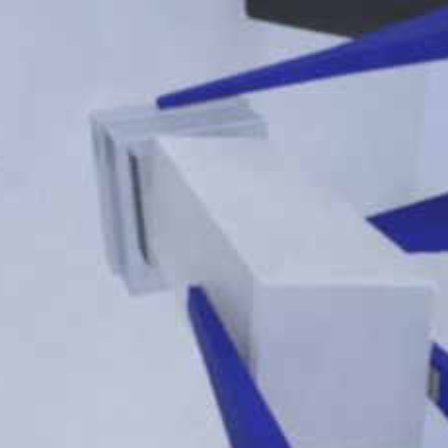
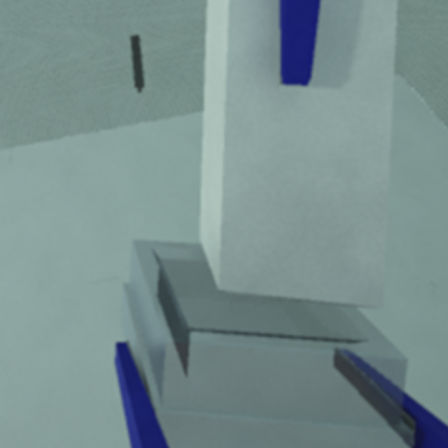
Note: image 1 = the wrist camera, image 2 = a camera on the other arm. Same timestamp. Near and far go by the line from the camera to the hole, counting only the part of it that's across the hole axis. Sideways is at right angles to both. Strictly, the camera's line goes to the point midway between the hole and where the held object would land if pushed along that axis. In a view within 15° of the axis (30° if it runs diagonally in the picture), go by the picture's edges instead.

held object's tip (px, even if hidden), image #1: (206, 189)
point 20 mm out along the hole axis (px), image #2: (250, 200)
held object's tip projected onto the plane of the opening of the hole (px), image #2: (275, 290)
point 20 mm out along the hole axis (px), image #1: (232, 244)
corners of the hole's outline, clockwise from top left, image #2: (160, 250), (284, 258), (353, 333), (191, 322)
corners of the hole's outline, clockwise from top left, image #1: (139, 161), (248, 144), (259, 253), (151, 272)
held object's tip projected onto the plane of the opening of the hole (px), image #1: (199, 183)
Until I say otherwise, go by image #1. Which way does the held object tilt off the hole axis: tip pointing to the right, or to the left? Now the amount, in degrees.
right, 4 degrees
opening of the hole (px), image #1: (200, 208)
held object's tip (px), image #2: (277, 271)
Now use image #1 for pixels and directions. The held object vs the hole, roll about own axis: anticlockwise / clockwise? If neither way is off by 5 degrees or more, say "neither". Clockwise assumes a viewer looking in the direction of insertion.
clockwise
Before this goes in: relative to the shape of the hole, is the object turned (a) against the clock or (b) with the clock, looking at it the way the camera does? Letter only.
b
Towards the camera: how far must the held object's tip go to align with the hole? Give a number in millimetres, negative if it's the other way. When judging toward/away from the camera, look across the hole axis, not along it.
-5.1
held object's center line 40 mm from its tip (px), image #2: (284, 90)
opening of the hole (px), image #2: (243, 286)
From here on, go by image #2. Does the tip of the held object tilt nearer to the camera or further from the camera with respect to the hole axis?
nearer
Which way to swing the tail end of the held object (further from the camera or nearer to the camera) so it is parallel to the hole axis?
nearer
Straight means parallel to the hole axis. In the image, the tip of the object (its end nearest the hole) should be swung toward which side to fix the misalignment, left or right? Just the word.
left
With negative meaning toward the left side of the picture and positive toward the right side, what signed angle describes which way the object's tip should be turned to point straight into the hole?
-3°
